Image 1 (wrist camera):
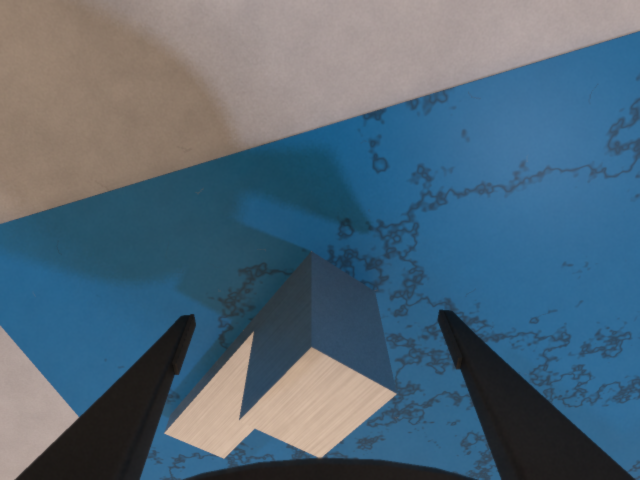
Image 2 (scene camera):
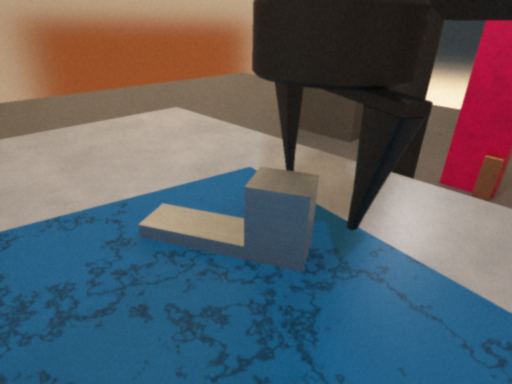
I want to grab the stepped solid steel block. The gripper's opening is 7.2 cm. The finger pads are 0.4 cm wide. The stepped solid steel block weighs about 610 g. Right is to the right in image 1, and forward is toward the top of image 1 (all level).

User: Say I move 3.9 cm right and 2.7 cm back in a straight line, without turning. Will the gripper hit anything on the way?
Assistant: Yes
